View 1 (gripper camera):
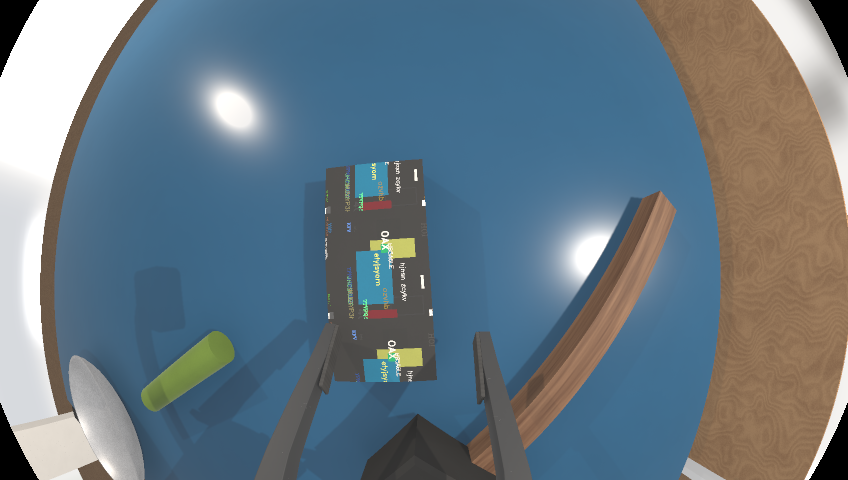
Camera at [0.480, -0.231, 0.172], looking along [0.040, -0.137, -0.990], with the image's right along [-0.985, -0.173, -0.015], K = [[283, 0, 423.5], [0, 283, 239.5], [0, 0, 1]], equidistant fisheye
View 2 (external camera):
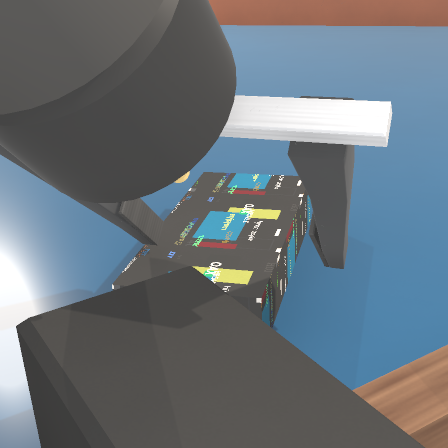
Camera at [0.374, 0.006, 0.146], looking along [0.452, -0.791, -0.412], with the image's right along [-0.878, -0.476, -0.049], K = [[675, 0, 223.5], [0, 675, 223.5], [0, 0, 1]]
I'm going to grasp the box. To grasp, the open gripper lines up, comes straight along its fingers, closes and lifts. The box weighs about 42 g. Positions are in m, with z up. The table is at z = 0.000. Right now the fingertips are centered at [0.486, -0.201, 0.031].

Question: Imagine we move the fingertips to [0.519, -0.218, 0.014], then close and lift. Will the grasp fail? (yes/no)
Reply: yes

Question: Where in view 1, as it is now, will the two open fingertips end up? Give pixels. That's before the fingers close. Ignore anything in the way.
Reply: [302, 285] and [415, 292]

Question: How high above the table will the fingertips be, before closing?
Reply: 0.014 m
